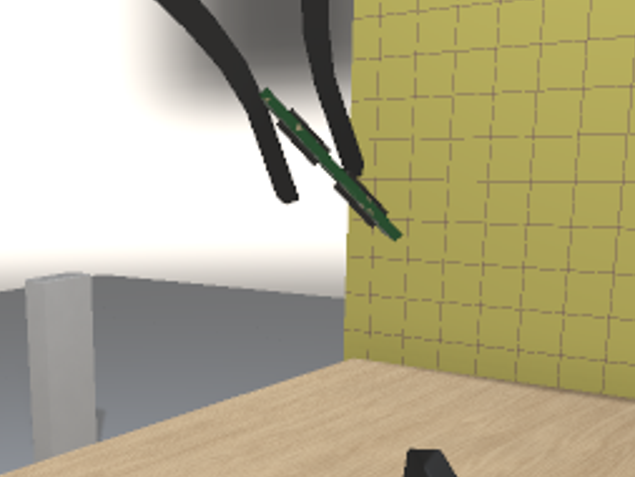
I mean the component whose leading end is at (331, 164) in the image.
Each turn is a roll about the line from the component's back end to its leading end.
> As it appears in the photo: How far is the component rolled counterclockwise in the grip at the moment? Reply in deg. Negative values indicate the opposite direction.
23
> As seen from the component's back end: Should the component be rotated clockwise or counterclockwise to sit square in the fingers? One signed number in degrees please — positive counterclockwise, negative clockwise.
23
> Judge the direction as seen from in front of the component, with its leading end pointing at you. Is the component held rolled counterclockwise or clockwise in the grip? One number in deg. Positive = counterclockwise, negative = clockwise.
23
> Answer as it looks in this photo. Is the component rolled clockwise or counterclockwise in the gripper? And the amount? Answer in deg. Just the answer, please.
counterclockwise, 23 degrees
